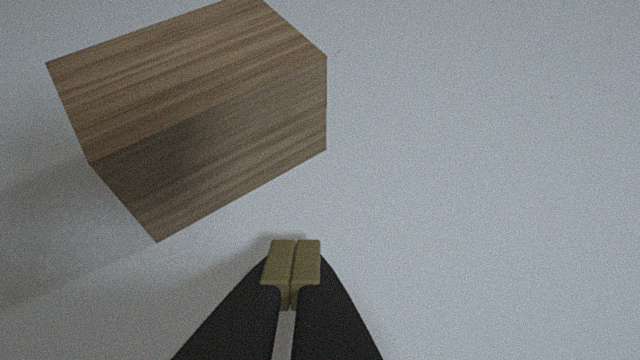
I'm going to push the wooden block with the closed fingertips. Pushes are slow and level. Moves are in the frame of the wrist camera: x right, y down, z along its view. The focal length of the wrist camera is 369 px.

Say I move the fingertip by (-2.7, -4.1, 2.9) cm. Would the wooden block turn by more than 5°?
Yes
